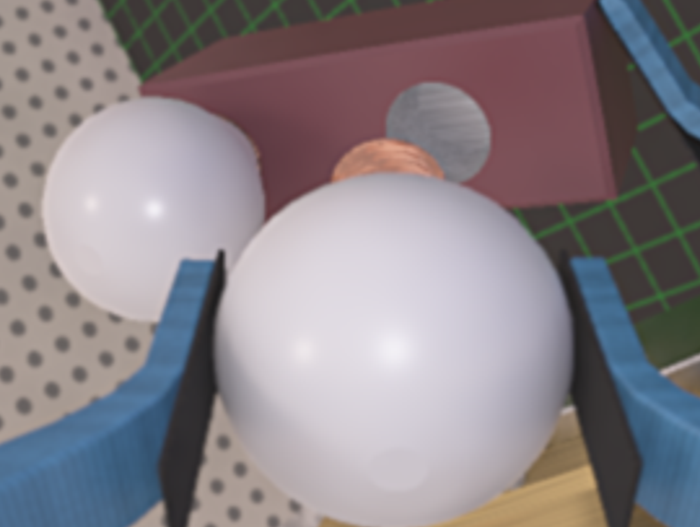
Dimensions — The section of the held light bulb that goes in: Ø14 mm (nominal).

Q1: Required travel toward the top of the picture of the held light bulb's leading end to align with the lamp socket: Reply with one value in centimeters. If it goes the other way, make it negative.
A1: -0.11
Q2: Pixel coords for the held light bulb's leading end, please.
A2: (387, 191)
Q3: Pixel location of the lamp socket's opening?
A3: (437, 135)
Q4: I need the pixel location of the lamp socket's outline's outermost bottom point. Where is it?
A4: (436, 184)
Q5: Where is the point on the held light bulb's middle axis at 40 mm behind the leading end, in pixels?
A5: (395, 408)
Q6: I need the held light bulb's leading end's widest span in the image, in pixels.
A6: 115 px
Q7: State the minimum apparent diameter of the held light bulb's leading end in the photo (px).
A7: 103 px
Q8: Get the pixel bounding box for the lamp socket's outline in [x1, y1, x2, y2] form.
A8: [386, 82, 490, 185]
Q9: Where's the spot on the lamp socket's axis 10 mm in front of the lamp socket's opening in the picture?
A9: (413, 163)
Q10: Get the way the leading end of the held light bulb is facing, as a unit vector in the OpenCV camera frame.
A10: [-0.01, -0.37, 0.93]
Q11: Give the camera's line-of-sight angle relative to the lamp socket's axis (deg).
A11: 28 degrees
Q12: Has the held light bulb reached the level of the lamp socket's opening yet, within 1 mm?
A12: No
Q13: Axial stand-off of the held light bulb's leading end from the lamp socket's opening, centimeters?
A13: 2.09 cm
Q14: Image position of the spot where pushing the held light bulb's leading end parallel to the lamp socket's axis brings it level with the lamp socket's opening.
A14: (441, 127)
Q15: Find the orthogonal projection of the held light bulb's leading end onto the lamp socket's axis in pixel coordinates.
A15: (383, 198)
